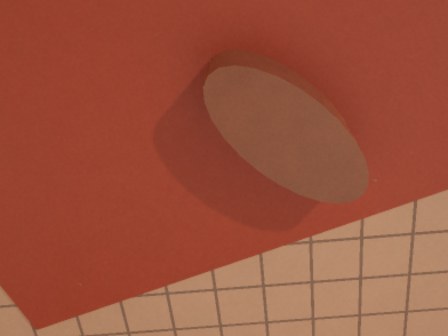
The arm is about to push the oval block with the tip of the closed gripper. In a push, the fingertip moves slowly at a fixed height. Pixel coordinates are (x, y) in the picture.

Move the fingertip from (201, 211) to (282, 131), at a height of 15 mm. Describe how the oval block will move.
It slides along with almost no turn.
